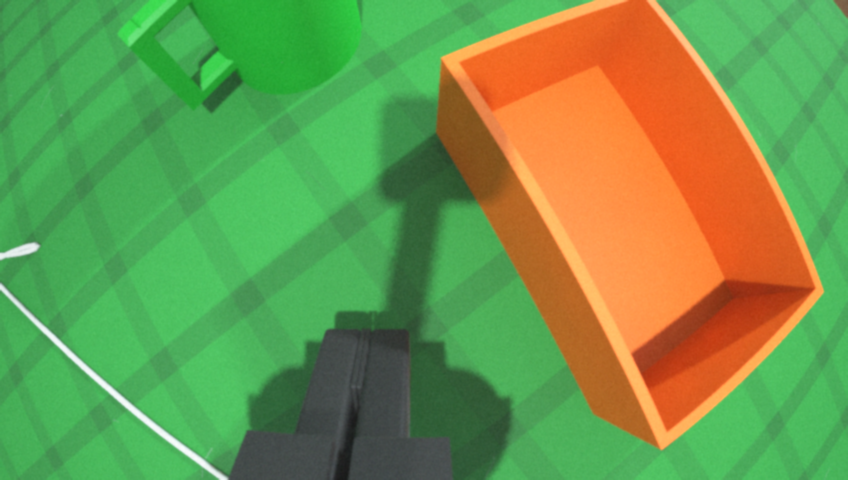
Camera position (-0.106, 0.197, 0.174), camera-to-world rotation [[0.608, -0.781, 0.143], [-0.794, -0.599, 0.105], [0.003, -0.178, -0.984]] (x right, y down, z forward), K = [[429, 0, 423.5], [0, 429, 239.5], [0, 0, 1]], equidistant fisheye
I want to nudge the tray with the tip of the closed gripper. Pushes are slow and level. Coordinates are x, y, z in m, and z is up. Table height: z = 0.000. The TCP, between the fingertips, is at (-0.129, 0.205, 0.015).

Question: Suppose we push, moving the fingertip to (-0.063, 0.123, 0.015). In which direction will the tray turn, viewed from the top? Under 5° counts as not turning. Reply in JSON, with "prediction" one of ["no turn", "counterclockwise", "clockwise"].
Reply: {"prediction": "counterclockwise"}
